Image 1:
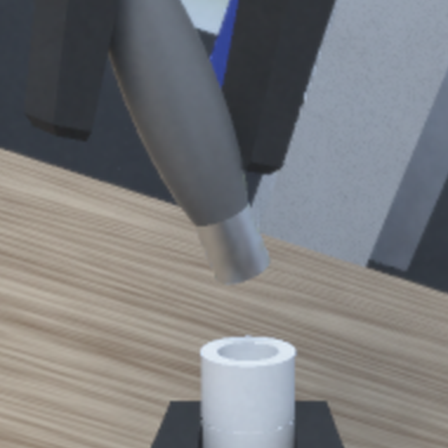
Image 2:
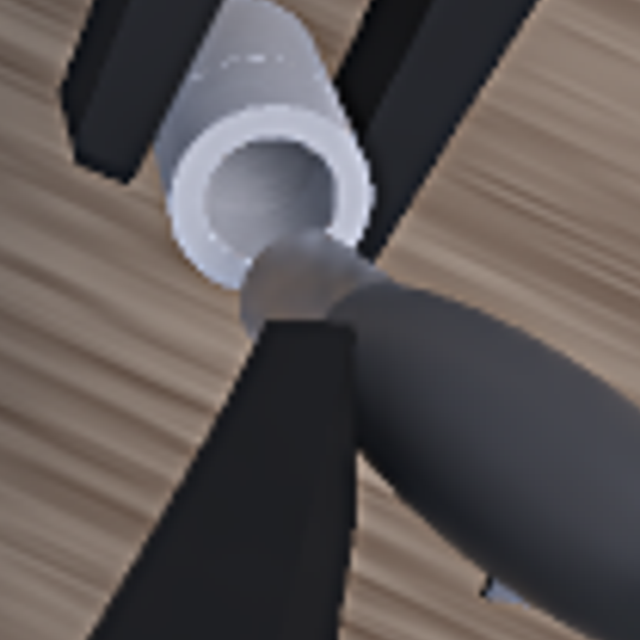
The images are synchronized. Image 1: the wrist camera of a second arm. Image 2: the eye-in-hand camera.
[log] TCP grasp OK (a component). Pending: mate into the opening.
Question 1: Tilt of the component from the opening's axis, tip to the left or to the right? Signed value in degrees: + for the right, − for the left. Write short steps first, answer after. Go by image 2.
Tip at (293, 288)
30 mm back along its center line: (572, 496)
If it were straight, that would be at (371, 522)
The difference has a component of 201.2 px to the right
At about 19.23 px/mm, that's 201.2 / 19.23 = 10.5 mm
Its rear end leans asin(10.5 / 30) = 20° that way, so its tip points to the left
=> -20
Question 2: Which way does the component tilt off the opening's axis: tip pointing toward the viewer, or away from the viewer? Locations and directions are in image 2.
toward
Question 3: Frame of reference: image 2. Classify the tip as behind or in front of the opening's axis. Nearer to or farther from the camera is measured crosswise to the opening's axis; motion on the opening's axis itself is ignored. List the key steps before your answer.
Image 2: tip at (293, 288), opening at (271, 200)
Image 1: tip at (243, 270), opening at (248, 350)
Let g be the gap along the axis, d the offset away from image 2's camera, and s the offset to the right in image 2
s ≈ -0.4 mm
In image 2 it looks 5.6 mm out along the axis: 0.39 g + 0.92 d = 5.6
In image 1 it looks 11.0 mm out along the axis: 0.95 g + 0.23 d - 0.21 s = 11.0
Solving: g = 11.2 mm, d = 1.4 mm
=> behind
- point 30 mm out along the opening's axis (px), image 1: (247, 134)
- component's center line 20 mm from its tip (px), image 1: (190, 138)
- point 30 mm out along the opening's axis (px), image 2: (339, 402)
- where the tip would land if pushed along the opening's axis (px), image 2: (271, 220)
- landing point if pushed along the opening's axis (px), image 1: (244, 348)
